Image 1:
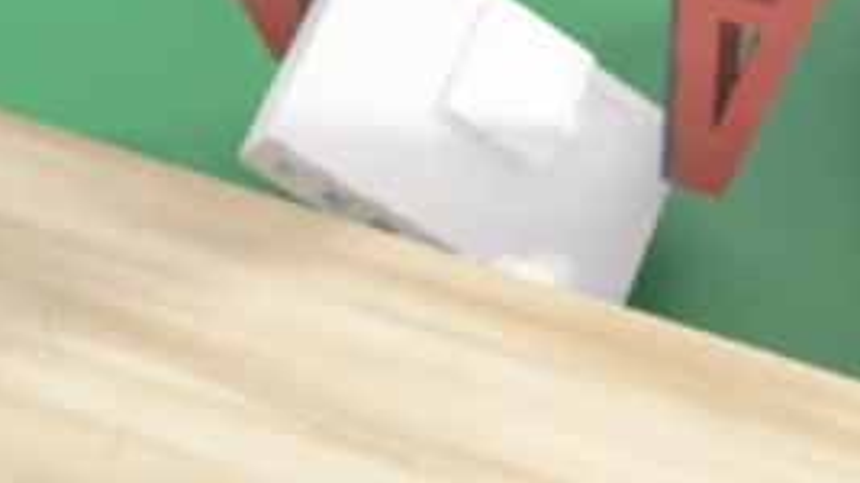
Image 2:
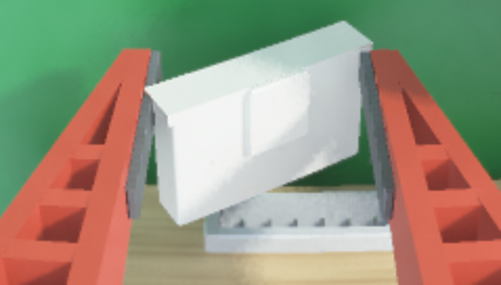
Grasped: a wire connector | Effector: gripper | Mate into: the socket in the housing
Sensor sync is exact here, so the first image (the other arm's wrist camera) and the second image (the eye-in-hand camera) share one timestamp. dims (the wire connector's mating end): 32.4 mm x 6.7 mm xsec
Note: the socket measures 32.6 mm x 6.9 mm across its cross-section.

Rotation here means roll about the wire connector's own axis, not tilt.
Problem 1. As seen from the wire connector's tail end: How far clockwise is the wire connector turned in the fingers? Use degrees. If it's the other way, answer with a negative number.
-32
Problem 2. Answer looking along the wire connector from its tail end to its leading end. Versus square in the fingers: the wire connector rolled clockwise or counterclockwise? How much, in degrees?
32° counterclockwise
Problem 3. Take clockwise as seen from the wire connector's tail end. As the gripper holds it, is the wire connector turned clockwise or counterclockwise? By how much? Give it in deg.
32° counterclockwise
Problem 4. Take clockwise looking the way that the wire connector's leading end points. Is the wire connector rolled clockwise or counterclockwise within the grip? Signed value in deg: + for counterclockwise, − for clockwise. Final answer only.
32
